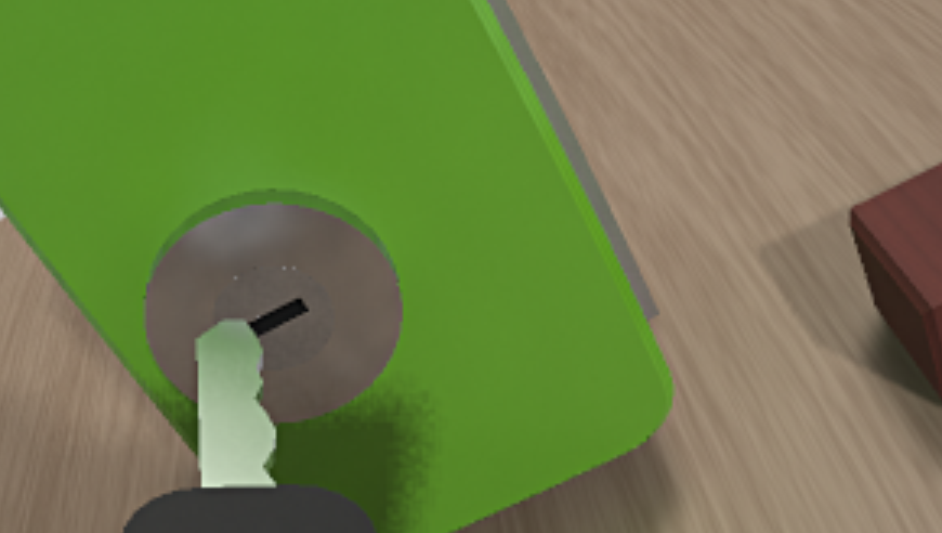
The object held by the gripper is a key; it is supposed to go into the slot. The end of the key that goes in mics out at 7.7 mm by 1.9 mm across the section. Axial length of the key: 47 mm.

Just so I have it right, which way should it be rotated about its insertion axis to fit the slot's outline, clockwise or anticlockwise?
Anticlockwise
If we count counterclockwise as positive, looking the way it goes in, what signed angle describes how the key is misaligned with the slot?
-32°
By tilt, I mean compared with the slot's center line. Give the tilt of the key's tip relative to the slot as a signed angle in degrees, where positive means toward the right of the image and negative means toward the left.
-3°
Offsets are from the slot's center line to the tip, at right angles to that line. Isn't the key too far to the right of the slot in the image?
No
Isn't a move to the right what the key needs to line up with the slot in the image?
Yes
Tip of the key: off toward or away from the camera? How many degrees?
Toward, 4°
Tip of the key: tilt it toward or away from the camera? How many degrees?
Away, 4°
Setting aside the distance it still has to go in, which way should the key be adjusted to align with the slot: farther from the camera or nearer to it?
Farther
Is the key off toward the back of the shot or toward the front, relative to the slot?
Toward the front
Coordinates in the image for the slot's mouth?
[273, 319]
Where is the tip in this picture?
[233, 327]
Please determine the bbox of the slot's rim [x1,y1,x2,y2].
[237, 296, 309, 342]
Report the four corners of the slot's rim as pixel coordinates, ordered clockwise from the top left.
[237, 328], [299, 296], [309, 310], [247, 342]
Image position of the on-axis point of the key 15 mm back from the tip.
[239, 421]
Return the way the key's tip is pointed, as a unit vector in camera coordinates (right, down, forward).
[-0.08, -0.64, 0.77]
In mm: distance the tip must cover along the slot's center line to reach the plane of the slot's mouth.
8.9 mm
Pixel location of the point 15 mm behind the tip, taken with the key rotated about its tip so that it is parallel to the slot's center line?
[232, 412]
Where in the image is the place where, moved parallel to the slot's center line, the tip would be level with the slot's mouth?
[234, 284]
